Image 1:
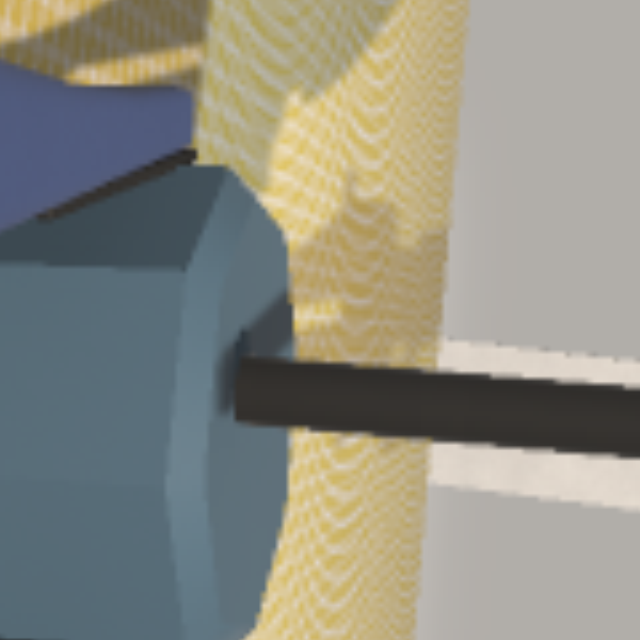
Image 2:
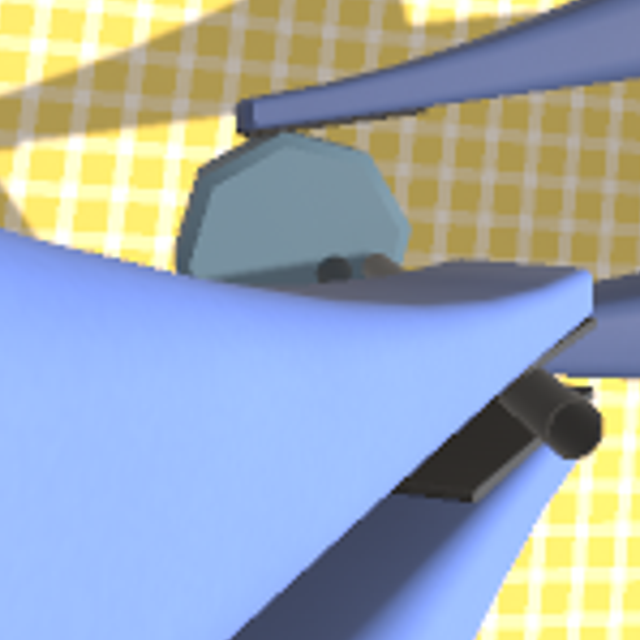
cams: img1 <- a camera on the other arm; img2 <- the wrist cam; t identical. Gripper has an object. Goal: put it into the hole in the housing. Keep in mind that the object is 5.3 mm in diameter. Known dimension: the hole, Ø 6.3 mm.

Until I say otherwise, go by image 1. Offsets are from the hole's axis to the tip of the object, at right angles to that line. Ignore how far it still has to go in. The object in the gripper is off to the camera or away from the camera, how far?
To the camera, 7.3 mm.

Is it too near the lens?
Yes

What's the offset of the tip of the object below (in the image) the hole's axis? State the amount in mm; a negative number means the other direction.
1.8

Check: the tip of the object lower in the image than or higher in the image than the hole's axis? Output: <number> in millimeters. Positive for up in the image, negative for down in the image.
-1.8

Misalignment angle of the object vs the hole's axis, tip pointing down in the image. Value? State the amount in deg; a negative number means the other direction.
-1.7

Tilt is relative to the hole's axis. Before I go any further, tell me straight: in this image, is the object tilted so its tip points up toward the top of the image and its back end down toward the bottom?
Yes
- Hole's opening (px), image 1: (241, 365)
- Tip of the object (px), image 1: (241, 389)
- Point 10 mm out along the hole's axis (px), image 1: (360, 371)
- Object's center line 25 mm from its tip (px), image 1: (564, 416)
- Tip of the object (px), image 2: (376, 267)
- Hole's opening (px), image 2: (334, 272)
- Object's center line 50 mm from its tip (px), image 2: (420, 302)
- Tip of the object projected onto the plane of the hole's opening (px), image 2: (375, 266)
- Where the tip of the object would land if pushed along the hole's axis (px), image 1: (220, 388)
